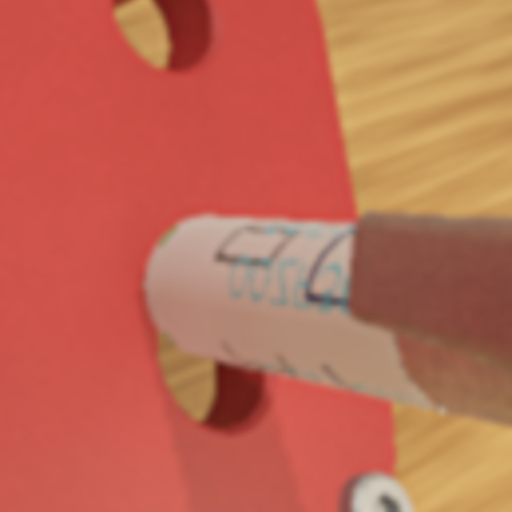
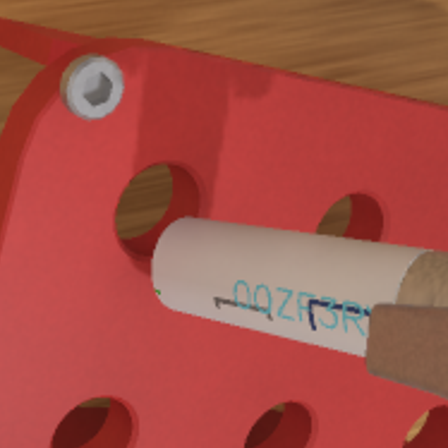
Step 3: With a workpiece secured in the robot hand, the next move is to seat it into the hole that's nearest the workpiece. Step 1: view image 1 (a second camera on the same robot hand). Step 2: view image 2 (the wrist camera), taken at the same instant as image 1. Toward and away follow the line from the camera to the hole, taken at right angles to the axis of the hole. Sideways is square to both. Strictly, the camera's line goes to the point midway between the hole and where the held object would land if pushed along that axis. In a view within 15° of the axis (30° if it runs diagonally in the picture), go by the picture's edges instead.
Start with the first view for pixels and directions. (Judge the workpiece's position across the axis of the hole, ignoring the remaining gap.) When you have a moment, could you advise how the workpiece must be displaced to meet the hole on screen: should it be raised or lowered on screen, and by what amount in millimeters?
Lowered, 5.3 mm
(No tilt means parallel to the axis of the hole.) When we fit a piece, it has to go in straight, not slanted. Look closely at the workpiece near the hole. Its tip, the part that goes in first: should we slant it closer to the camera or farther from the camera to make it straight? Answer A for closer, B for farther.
A
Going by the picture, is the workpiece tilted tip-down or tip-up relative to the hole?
tip-up
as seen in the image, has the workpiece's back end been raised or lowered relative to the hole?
it's been lowered.
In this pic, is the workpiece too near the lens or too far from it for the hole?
Too near
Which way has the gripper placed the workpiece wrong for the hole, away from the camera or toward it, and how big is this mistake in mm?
Toward the camera, 1.9 mm.
